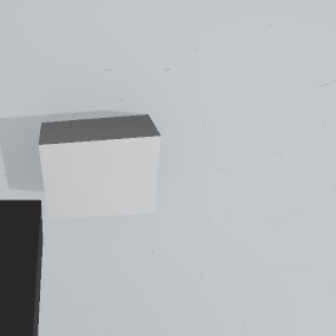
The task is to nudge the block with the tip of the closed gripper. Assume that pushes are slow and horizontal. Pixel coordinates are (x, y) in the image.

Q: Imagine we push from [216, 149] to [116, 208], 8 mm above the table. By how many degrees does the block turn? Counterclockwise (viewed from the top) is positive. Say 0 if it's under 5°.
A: -38
